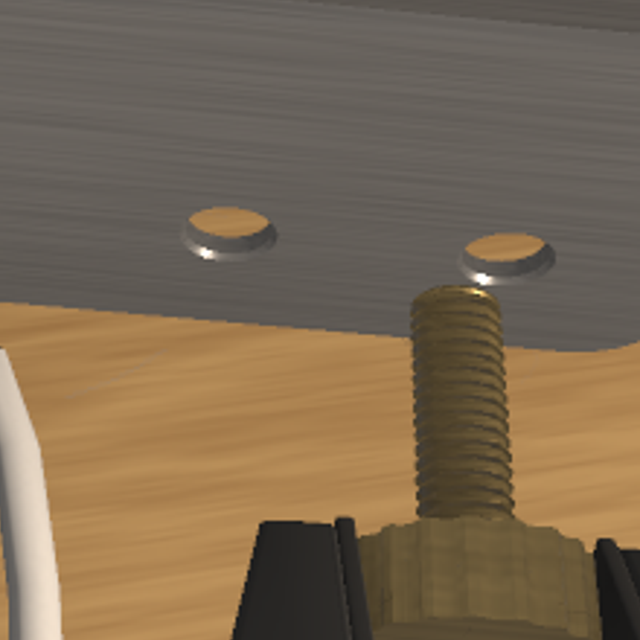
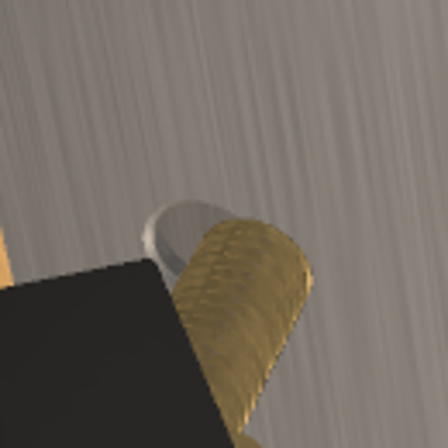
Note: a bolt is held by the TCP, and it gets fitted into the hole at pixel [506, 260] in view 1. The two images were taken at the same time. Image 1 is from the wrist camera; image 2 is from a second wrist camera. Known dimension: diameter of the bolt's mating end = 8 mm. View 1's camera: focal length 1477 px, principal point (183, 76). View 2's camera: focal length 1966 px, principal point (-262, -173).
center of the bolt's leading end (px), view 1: (455, 304)
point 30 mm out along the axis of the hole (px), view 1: (536, 565)
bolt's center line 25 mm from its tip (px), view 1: (469, 591)
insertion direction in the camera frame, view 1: [0.05, -0.78, 0.63]
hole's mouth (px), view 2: (203, 251)
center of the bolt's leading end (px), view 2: (256, 263)
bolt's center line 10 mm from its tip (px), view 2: (207, 355)
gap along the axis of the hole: 10 mm
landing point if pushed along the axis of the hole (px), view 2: (296, 177)
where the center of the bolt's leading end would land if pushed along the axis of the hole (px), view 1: (447, 206)
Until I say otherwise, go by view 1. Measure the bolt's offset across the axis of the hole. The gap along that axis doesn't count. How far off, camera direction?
10 mm too close to the camera.
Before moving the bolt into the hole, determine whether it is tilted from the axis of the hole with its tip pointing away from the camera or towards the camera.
towards
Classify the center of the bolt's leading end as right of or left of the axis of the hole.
left
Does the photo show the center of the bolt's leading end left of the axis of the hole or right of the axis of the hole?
left
